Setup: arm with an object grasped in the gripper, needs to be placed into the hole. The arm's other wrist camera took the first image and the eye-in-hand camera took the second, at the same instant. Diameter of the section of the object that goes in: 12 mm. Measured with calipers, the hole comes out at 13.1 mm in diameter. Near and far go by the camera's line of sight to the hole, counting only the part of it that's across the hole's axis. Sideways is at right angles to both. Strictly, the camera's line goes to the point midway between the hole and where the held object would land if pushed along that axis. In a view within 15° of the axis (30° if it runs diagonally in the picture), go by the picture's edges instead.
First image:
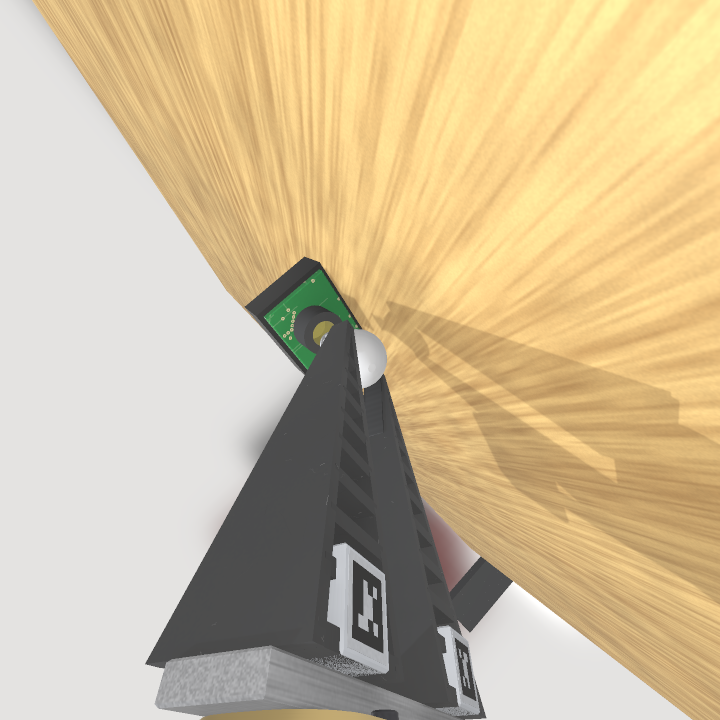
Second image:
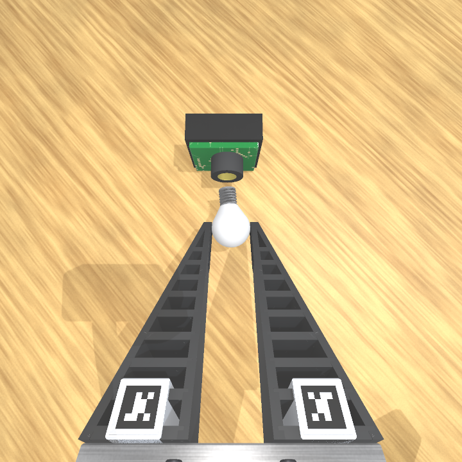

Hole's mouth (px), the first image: (324, 333)
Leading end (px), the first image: (330, 342)
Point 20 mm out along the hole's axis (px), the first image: (344, 346)
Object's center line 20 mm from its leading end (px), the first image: (349, 354)
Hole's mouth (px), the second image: (227, 176)
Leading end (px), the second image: (227, 189)
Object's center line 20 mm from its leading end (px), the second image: (229, 217)
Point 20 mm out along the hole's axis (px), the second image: (226, 204)
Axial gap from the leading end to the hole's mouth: 10 mm
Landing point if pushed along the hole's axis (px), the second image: (227, 175)
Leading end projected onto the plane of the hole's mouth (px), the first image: (321, 336)

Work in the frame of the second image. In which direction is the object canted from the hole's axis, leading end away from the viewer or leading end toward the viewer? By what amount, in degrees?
1° away

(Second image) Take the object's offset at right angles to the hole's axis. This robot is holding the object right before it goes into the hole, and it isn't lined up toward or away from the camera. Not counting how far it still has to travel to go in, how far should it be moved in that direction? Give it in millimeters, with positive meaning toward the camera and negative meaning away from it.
-2 mm

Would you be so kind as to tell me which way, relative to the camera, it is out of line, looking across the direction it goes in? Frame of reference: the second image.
Toward the camera

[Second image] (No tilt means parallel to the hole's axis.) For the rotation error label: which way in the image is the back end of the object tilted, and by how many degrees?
Right, 6°

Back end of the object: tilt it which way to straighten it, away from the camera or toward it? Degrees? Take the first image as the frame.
Away from the camera, 6°

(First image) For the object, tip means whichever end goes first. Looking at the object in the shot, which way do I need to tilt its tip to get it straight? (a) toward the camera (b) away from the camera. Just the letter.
a

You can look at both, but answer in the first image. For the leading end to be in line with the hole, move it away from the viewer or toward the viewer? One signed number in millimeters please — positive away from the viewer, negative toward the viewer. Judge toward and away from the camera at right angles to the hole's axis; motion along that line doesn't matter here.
1

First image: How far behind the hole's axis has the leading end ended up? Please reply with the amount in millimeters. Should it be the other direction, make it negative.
-1
